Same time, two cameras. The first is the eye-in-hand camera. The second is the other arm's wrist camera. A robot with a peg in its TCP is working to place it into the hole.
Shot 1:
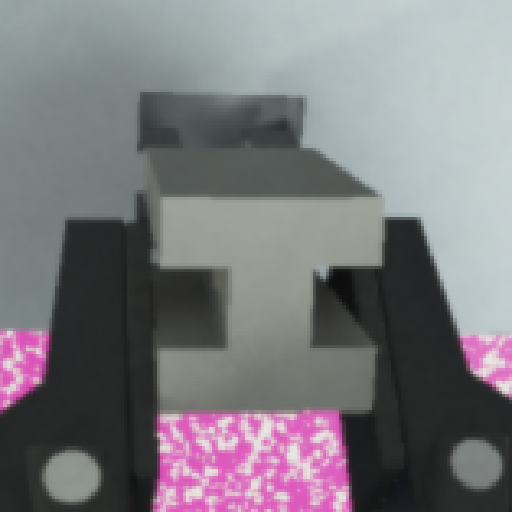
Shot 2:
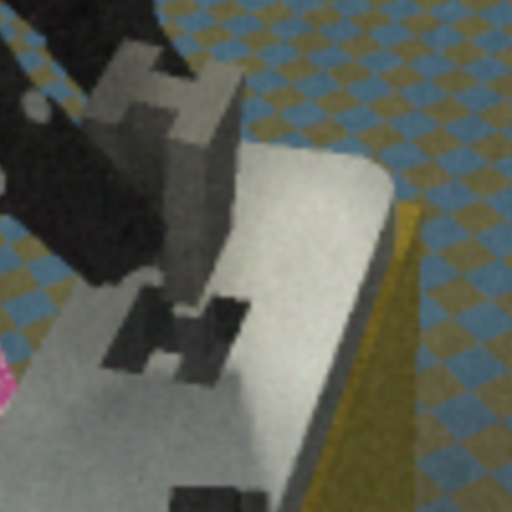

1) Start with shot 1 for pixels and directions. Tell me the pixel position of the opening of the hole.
x=218, y=174
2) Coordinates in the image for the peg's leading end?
x=228, y=231
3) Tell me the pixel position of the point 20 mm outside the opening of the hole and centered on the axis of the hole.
x=238, y=232
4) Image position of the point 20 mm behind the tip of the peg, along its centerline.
x=251, y=273
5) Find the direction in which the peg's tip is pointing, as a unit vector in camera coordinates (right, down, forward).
[0.02, -0.13, 0.99]
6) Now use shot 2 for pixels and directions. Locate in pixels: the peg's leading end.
x=159, y=253
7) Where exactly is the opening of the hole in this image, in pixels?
x=177, y=333
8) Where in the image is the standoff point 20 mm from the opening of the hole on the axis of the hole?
x=160, y=246
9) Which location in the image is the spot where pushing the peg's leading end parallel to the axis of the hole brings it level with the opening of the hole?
x=173, y=329
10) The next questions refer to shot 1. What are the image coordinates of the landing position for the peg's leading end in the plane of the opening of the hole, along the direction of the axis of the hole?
x=212, y=180
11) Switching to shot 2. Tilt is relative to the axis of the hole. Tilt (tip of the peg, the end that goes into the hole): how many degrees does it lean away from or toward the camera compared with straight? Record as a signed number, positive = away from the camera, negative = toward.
4°
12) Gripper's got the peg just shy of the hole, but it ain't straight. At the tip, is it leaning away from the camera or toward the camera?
Away
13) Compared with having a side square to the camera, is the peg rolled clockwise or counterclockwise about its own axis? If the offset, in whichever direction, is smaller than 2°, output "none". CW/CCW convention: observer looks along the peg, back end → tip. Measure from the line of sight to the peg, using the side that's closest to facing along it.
Clockwise
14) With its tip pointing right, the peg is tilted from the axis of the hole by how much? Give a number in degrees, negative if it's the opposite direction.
-9
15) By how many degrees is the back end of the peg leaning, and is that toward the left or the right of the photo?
9°, toward the right.
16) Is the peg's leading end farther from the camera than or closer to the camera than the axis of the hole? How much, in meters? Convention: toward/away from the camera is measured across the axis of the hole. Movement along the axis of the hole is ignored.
0.0011 m farther
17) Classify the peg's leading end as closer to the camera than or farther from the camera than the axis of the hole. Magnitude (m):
0.0011 m farther
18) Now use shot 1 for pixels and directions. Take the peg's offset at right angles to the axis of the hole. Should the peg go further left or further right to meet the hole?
right
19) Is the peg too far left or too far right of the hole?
left
